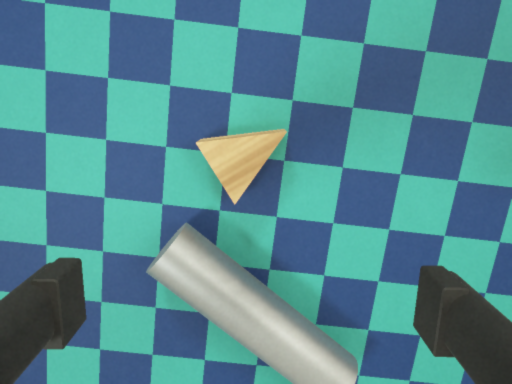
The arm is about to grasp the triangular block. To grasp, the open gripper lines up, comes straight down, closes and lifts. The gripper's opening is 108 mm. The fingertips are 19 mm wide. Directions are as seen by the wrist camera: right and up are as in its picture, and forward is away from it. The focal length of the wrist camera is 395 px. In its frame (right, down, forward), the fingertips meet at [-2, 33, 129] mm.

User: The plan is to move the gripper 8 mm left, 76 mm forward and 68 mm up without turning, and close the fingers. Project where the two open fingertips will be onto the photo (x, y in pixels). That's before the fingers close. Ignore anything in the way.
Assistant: [132, 122] and [340, 127]

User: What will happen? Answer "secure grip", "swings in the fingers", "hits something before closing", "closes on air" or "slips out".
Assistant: secure grip
